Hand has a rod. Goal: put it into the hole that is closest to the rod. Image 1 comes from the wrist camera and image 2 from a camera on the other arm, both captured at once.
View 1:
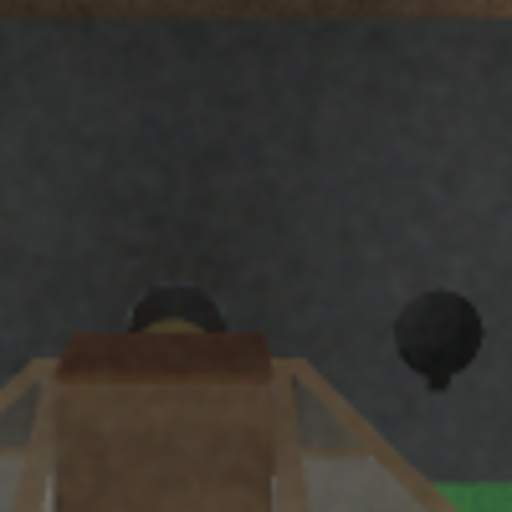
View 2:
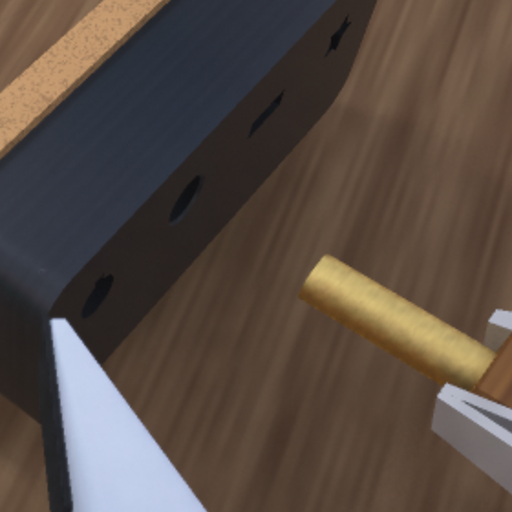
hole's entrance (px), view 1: (177, 334)
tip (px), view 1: (173, 369)
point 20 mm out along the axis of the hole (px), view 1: (174, 358)
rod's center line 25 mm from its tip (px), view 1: (170, 410)
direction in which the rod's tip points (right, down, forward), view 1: [0.00, -0.16, 0.99]
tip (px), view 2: (313, 275)
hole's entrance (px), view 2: (186, 200)
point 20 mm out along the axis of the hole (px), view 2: (272, 251)
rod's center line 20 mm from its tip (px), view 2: (409, 333)
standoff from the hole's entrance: 29 mm
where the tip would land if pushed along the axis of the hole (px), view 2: (186, 200)
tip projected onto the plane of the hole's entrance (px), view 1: (176, 333)
